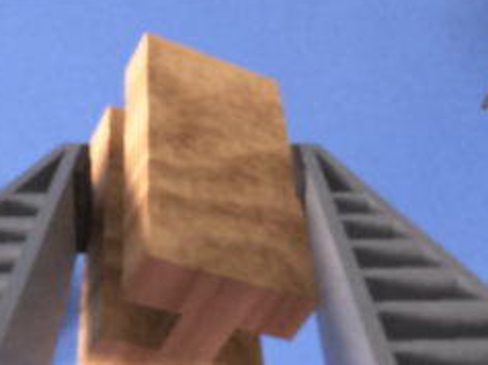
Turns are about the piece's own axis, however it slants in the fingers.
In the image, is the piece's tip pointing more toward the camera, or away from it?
away
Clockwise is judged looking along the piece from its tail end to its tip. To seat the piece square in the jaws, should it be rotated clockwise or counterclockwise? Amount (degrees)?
counterclockwise, 25 degrees
